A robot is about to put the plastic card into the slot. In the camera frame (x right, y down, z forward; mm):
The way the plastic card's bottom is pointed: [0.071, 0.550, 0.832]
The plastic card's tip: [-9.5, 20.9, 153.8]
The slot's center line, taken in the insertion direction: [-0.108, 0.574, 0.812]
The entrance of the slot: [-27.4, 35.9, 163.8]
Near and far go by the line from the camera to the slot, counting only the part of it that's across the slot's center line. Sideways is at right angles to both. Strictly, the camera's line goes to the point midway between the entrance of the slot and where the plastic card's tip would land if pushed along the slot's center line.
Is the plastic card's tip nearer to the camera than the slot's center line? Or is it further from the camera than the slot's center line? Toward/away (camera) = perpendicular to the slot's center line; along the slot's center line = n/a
Further
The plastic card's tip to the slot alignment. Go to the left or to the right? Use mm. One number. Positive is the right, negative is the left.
-16.2
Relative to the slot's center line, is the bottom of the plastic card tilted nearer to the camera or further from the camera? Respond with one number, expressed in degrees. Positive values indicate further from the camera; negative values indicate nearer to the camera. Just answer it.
1
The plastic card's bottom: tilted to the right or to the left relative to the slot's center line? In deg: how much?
10° right
